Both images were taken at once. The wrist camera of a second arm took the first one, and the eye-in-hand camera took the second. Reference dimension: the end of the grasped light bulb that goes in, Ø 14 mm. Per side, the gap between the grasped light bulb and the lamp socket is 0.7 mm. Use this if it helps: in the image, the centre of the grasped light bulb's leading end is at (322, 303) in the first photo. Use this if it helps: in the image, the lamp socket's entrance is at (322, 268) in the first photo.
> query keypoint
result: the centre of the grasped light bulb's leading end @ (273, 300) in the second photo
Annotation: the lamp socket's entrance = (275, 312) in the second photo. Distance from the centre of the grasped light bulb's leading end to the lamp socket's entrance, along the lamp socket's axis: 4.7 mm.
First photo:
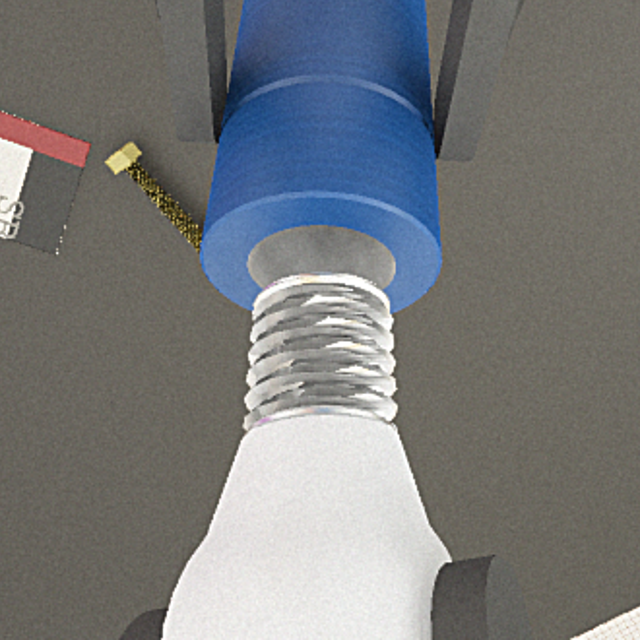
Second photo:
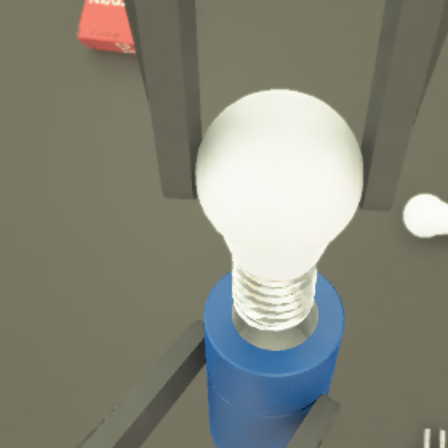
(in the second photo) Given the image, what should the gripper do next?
Swing the grasped light bulb's tail end 3° to the near side, pivoting on its leading end. Move the grasped light bulb 0.6 mm right and 0.7 mm to the far side. Then slide it straight in.
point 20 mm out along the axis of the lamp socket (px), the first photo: (312, 460)
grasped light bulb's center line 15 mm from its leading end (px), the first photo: (321, 455)
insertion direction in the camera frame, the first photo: [-0.03, -0.77, 0.64]
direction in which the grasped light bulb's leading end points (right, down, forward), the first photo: [-0.06, -0.79, 0.62]
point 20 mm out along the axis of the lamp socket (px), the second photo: (282, 240)
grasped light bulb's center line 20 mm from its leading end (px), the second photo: (277, 219)
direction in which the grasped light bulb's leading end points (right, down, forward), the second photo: [-0.11, 0.70, 0.71]
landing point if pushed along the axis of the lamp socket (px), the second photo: (271, 315)
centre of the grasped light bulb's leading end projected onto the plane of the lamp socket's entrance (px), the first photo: (324, 263)
